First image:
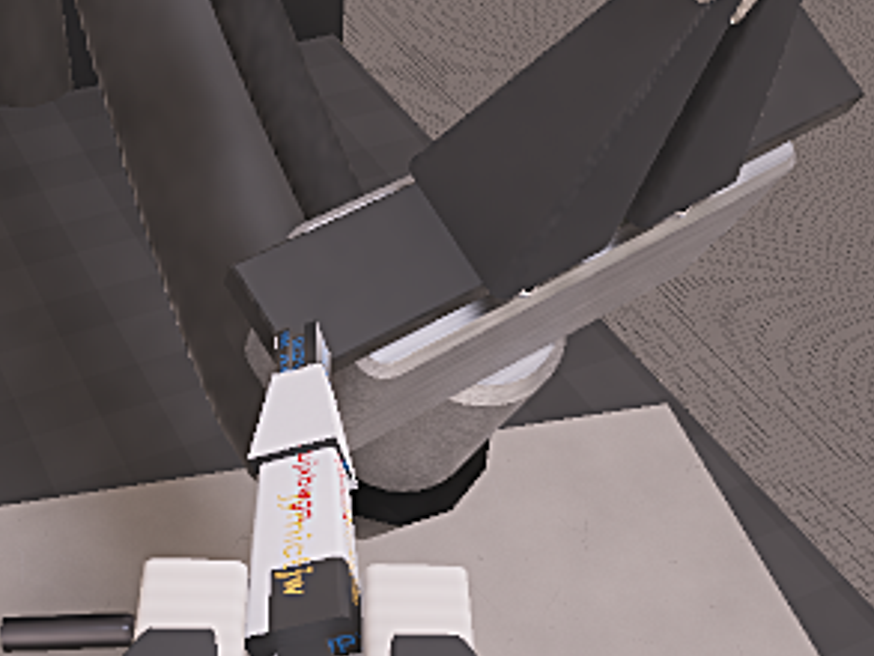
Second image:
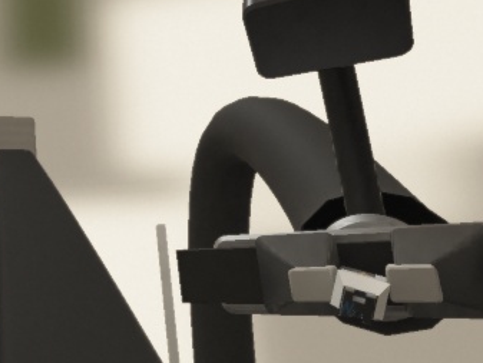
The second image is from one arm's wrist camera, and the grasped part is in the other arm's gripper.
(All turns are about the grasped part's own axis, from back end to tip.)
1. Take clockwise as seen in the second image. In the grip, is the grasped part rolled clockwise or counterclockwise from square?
Clockwise
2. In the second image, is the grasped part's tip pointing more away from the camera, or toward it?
Toward
